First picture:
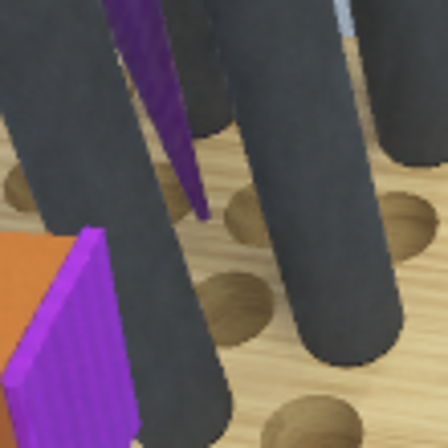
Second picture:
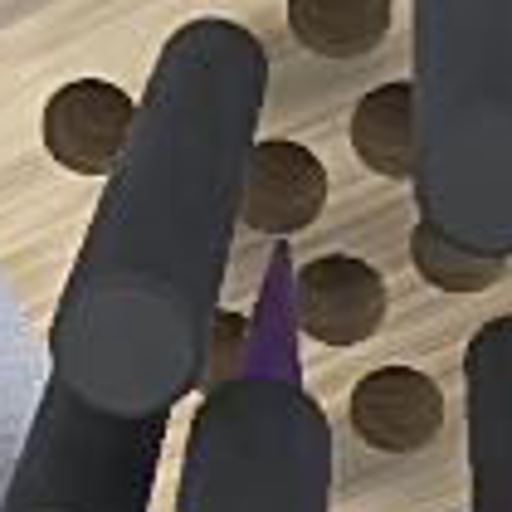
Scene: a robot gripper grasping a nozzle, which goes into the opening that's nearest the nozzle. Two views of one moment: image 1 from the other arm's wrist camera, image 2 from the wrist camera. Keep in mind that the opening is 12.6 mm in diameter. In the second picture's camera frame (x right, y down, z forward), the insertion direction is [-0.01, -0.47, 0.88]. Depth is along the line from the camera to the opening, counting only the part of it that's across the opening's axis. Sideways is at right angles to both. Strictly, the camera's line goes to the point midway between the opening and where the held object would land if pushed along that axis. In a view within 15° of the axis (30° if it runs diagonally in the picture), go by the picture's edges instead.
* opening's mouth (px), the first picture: (227, 309)
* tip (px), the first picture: (204, 217)
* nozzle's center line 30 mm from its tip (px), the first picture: (139, 33)
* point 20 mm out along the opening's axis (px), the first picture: (191, 199)
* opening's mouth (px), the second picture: (276, 187)
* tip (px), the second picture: (282, 245)
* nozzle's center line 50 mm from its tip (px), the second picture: (259, 440)
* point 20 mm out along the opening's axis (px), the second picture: (265, 249)
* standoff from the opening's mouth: 14.4 mm
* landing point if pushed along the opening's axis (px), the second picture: (289, 201)
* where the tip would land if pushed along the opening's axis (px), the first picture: (229, 294)

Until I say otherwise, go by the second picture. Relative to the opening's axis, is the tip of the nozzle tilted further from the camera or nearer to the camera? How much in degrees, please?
further, 1°

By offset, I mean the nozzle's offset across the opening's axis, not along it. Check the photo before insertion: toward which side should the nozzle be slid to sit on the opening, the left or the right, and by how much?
The left, 1.8 mm

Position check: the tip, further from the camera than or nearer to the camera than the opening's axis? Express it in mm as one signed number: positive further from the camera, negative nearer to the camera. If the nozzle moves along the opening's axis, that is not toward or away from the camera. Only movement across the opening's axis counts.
1.5

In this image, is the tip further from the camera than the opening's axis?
yes
